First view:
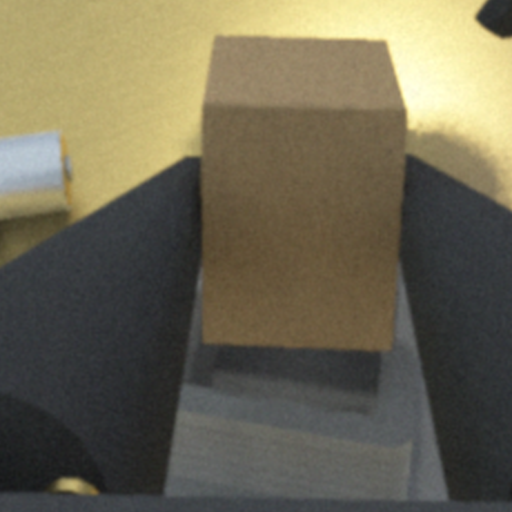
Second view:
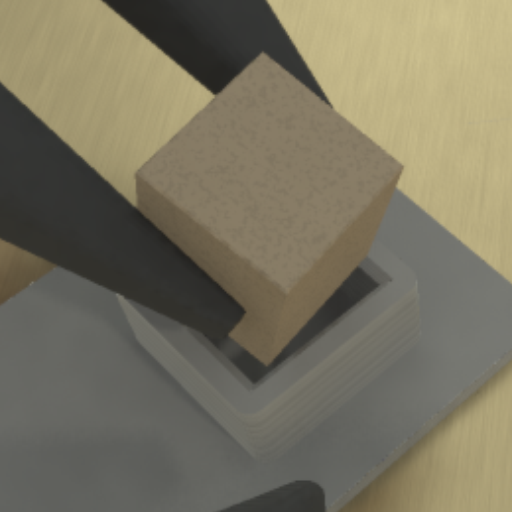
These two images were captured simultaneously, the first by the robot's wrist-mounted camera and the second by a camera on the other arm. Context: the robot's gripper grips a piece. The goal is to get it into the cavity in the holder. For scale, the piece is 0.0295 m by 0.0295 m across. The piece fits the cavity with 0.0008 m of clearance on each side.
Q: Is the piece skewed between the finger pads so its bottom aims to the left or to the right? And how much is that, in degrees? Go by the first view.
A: Left, 3°
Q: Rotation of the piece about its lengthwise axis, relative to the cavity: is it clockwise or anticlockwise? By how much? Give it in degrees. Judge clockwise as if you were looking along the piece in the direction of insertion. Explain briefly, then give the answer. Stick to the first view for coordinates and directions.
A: Across its bottom, its midline runs from (210, 291) to (379, 297)
Matched to the cavity, that would run from (212, 283) to (379, 306)
So it's rolled about 10° anticlockwise
=> Anticlockwise, 10°
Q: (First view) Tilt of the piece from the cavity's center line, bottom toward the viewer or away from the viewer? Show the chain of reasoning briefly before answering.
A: Bottom at (294, 294)
30 mm back along its center line: (300, 133)
If it were straight, that would be at (291, 169)
The difference has a component of 43.2 px away from the viewer
At about 4.52 px/mm, that's 43.2 / 4.52 = 9.6 mm
Its upper end leans asin(9.6 / 30) = 19° that way, so its bottom points toward the viewer
=> Toward
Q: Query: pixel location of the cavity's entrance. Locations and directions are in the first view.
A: (294, 313)
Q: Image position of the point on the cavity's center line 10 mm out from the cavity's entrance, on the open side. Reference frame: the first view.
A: (293, 276)
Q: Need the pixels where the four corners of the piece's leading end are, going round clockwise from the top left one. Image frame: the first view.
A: (215, 246), (372, 252), (388, 351), (205, 343)
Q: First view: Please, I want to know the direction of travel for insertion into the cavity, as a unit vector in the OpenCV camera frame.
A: [0.07, 0.80, 0.60]
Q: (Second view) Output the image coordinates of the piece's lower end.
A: (257, 260)
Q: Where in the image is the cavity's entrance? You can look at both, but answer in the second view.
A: (264, 278)
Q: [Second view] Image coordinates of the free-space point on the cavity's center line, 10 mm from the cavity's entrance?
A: (256, 249)
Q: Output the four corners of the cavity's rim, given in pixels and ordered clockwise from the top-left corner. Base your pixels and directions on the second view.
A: (148, 278), (275, 188), (379, 279), (252, 379)
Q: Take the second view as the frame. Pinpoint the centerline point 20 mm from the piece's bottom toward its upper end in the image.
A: (264, 220)
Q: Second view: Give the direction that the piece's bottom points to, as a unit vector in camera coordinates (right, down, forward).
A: [-0.27, 0.31, 0.91]
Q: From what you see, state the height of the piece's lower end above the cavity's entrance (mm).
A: 5.9 mm
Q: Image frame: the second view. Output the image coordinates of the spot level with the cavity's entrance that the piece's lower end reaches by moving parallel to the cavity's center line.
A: (261, 278)
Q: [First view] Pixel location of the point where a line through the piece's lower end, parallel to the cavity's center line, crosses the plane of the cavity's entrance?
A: (295, 316)
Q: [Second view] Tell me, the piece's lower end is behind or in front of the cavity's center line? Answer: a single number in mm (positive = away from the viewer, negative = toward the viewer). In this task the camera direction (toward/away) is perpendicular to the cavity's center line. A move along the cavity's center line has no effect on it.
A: 0.3
